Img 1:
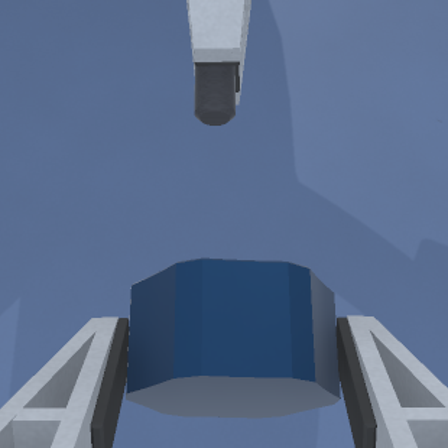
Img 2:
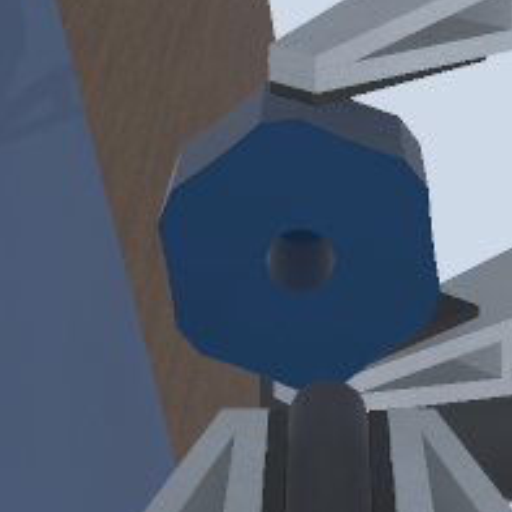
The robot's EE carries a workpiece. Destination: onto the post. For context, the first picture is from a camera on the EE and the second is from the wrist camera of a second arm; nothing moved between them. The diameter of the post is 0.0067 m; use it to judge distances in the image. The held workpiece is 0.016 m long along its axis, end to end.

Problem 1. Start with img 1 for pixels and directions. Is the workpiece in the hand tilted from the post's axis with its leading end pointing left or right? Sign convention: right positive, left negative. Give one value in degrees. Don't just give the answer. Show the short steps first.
Leading end at [232, 291]
10 mm back along its center line: [232, 357]
If it were straight, that would be at [232, 357]
The difference has a component of 0.0 px right
At about 6.85 px/mm, that's 0.0 / 6.85 = 0.0 mm
Its tail end leans asin(0.0 / 10) = 0° that way
=> 0

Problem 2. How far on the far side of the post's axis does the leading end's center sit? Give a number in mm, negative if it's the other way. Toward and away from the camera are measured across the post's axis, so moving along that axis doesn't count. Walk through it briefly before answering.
Img 1: leading end at [232, 291], post at [214, 118]
Img 2: leading end at [300, 260], post at [328, 409]
Let g be the gap along the axis, d the offset away from img 1's camera, and s the offset to the right in img 1
s ≈ 2.6 mm
In img 1 it looks 26.1 mm out along the axis: 0.87 g + 0.5 d - 0.01 s = 26.1
In img 2 it looks -2.8 mm across the axis (right is positive): -1.0 d - 0.01 s = -2.8
Solving: g = 28.4 mm, d = 2.8 mm
=> 2.8
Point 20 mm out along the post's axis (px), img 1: [214, 232]
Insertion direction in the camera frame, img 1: [0.00, -0.90, 0.44]
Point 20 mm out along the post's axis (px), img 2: [327, 316]
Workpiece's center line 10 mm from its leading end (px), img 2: [301, 226]
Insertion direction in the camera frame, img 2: [-0.01, 0.33, -0.95]
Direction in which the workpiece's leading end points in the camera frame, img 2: [-0.01, 0.33, -0.95]
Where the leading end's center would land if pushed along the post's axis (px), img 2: [295, 382]
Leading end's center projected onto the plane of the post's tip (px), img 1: [231, 126]

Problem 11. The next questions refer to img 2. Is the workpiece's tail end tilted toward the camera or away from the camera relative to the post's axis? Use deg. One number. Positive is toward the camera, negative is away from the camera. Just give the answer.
0
